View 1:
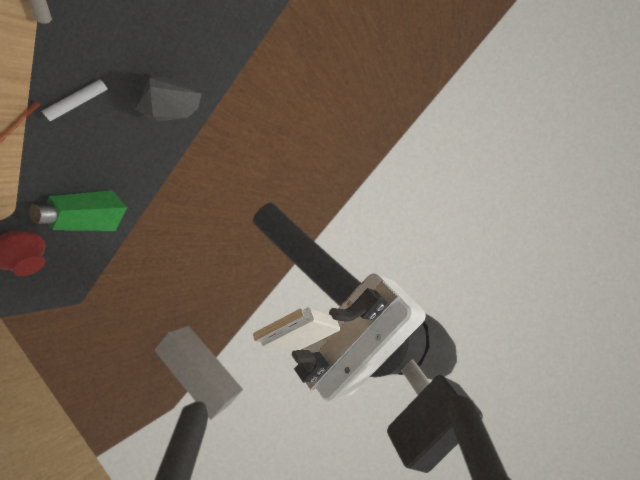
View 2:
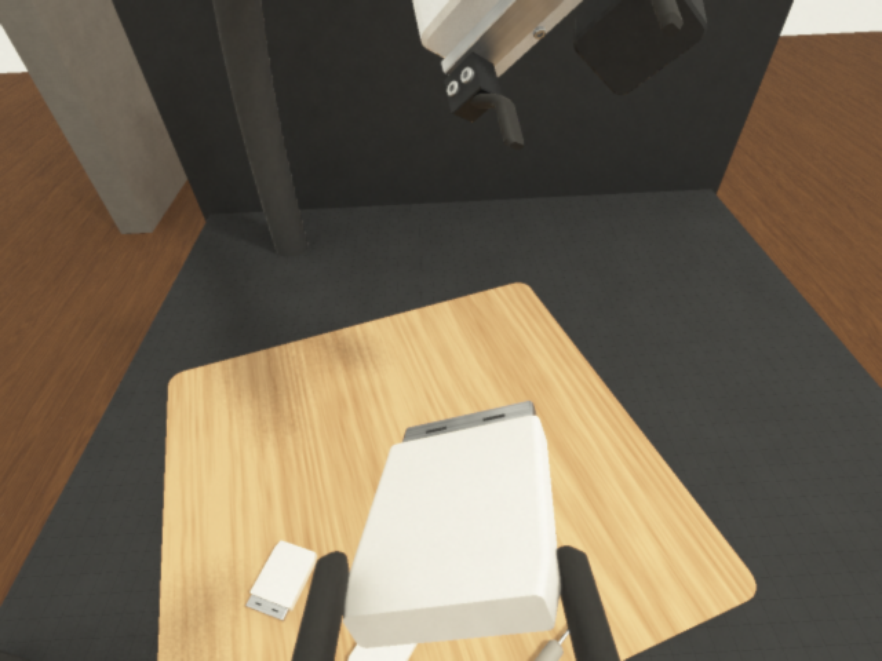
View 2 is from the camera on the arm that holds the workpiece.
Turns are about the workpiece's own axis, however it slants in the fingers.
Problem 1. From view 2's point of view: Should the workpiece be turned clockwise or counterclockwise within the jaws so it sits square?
clockwise
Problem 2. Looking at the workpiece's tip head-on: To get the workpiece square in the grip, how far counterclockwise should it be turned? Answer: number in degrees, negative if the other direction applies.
18
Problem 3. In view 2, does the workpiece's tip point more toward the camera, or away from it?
away
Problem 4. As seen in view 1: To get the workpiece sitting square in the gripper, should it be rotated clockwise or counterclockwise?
counterclockwise
